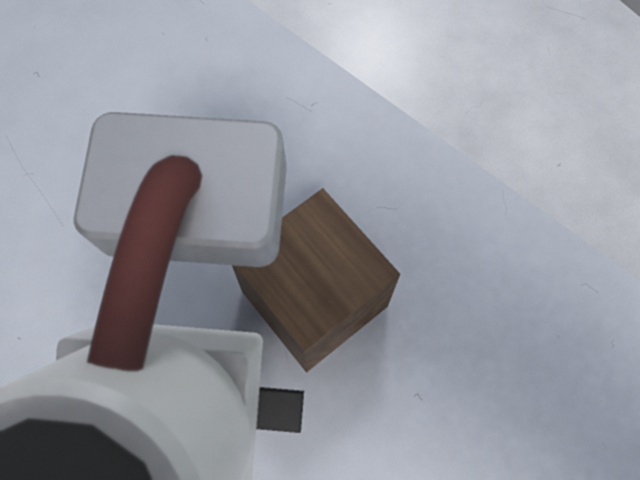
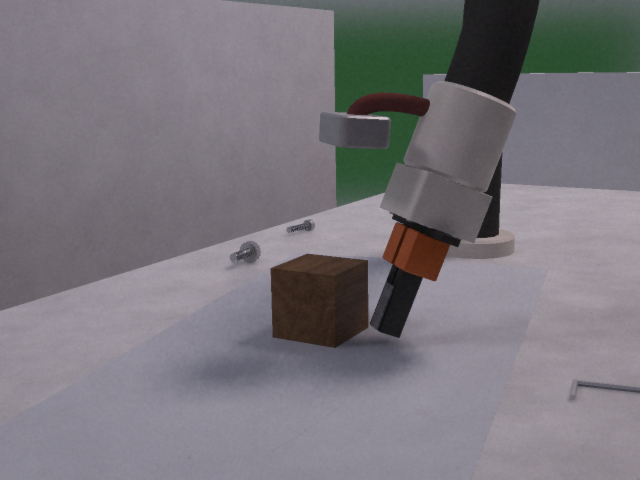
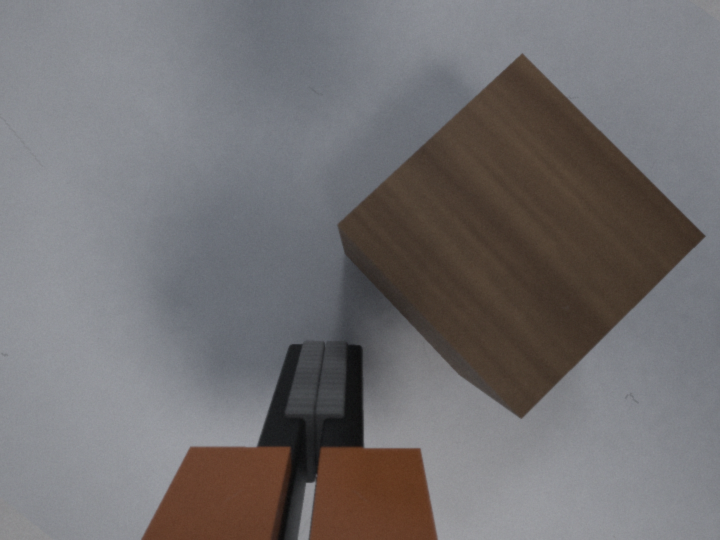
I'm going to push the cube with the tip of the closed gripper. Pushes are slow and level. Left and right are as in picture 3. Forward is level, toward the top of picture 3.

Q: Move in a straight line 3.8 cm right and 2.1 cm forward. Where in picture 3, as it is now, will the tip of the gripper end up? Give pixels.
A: (443, 305)

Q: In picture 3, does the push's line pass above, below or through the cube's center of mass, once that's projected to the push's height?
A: Below it

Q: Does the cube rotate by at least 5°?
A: Yes.
